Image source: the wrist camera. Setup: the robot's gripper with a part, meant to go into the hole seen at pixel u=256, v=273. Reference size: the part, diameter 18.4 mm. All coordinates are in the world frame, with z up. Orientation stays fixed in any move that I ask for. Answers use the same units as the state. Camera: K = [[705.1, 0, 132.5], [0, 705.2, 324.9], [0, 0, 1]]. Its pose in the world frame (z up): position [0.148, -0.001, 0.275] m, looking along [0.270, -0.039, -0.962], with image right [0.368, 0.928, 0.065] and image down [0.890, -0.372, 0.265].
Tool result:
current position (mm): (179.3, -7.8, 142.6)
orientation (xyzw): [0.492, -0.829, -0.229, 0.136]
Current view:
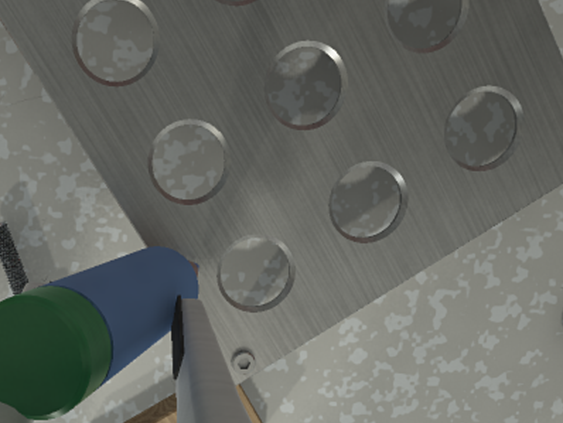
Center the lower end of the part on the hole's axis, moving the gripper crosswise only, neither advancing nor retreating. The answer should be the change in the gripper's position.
(9.0, 15.0, 0.0)

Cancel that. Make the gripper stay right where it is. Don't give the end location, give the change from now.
(0.0, 0.0, 0.0)

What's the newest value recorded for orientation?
[0.492, -0.829, -0.229, 0.136]
